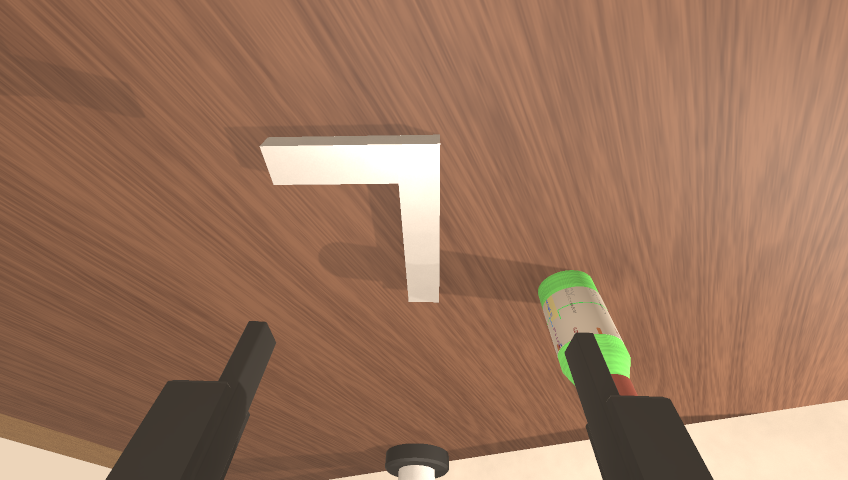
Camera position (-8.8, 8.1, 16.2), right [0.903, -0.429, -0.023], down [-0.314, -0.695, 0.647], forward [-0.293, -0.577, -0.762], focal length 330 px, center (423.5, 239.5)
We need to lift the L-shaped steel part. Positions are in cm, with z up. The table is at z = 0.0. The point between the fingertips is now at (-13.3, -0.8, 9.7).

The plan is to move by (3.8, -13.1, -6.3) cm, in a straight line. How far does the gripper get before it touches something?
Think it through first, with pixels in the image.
Path of the gripper's tip: (420, 338) to (555, 344)
Height above the table: 9.7 cm to 3.4 cm
After 8.3 cm, a finger hits the bottle at (611, 353).
Answer: About 8.3 cm
